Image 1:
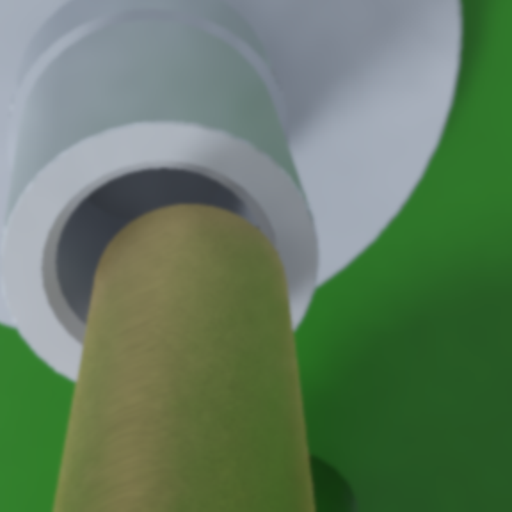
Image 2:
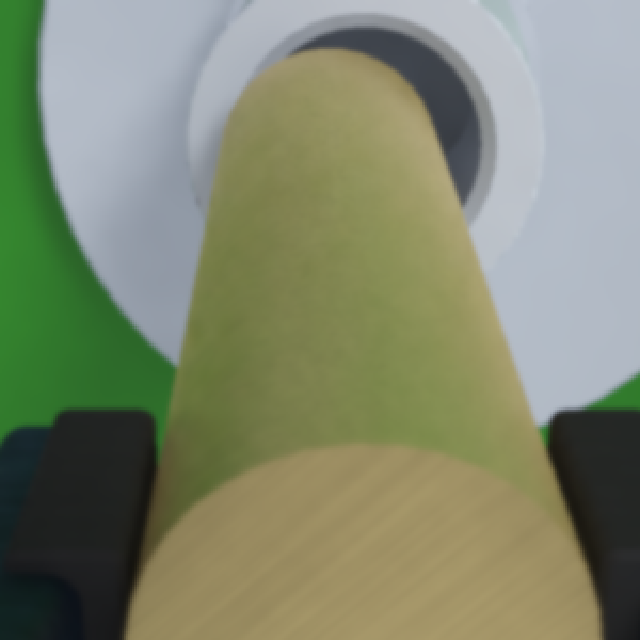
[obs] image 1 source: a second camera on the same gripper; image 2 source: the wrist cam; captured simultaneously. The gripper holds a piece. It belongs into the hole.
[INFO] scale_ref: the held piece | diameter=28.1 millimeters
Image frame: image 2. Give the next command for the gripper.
Tilt the piece's rear end 5° left, pivoting on its tip. Shift the piece 4.2 mm right. Then slide it straight in.
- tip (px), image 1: (190,291)
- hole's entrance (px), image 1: (161,268)
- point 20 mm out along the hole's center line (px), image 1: (168,344)
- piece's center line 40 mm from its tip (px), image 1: (185,466)
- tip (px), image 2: (328,160)
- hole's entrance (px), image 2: (362,151)
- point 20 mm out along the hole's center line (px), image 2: (354,191)
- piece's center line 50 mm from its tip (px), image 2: (337,287)
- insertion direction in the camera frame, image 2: [0.09, -0.45, 0.89]
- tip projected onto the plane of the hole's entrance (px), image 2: (330,151)
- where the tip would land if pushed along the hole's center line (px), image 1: (188,274)
